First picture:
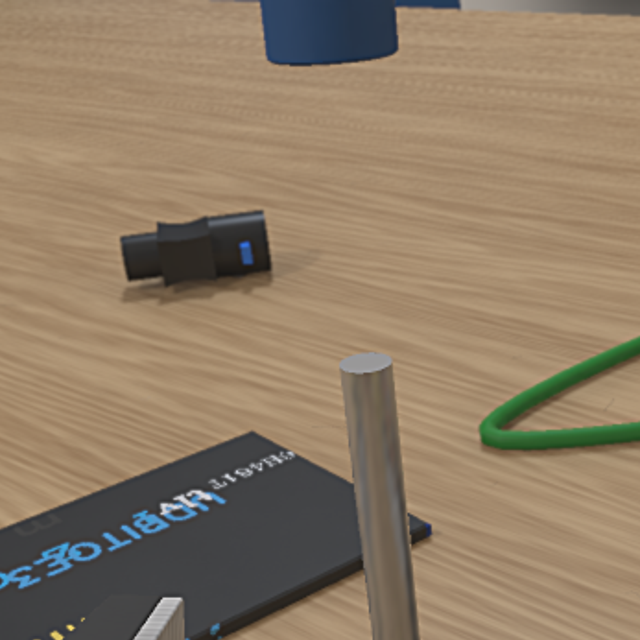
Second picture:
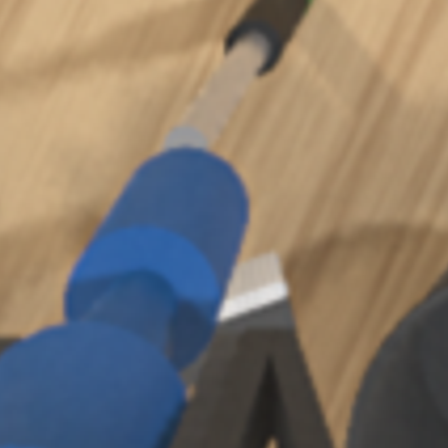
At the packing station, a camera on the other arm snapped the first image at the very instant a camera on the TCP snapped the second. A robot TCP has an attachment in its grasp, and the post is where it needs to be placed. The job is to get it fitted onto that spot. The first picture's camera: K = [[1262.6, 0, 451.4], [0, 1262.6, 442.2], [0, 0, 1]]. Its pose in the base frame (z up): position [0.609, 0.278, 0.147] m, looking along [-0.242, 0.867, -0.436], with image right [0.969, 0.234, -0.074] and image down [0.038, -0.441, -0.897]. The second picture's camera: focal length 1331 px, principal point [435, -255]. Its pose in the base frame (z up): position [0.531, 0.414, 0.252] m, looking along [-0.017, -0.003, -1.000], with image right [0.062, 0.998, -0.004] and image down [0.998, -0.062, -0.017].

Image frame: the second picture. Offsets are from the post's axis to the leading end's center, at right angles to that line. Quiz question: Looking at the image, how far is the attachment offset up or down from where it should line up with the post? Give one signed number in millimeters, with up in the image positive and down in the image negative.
+2.1 mm

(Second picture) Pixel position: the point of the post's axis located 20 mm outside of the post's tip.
[146, 206]

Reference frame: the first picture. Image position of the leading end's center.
[333, 56]

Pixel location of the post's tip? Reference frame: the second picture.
[185, 148]

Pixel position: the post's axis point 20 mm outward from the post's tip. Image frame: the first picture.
[341, 151]

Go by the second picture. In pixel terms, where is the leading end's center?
[185, 210]

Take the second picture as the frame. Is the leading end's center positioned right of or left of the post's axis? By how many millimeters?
Right, 5.2 mm

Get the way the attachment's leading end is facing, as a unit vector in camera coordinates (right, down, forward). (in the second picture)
[-0.03, 0.01, 1.00]

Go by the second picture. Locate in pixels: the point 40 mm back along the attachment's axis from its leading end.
[84, 427]

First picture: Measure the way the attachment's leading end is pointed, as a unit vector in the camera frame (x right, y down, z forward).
[0.06, 0.91, 0.41]

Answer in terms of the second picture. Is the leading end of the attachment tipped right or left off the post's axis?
Left

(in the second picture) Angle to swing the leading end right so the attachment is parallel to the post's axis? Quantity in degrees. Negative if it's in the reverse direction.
2

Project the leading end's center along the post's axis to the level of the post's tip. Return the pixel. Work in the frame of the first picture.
[364, 341]

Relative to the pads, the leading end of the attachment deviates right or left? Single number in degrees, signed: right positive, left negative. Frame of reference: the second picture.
-2

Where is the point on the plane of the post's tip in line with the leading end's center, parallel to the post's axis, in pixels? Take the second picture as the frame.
[232, 129]

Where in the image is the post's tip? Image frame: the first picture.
[365, 362]
